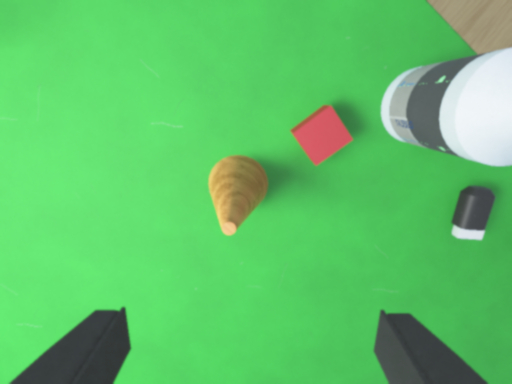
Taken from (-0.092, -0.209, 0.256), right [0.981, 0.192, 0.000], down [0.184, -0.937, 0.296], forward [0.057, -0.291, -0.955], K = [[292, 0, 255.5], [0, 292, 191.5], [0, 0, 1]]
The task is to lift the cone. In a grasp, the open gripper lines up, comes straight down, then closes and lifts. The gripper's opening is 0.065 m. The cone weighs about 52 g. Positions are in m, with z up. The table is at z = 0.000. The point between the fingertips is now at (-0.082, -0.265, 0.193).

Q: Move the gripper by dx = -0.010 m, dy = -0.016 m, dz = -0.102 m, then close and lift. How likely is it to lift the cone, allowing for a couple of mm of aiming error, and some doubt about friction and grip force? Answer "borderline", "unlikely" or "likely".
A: likely

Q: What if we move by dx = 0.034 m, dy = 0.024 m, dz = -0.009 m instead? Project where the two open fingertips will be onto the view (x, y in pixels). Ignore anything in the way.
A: (273, 253) and (508, 255)

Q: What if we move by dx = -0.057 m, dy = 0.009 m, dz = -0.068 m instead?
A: (67, 184) and (206, 186)

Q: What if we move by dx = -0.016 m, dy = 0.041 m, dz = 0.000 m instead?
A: (66, 163) and (364, 167)

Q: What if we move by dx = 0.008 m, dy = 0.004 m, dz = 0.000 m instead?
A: (162, 320) and (411, 323)
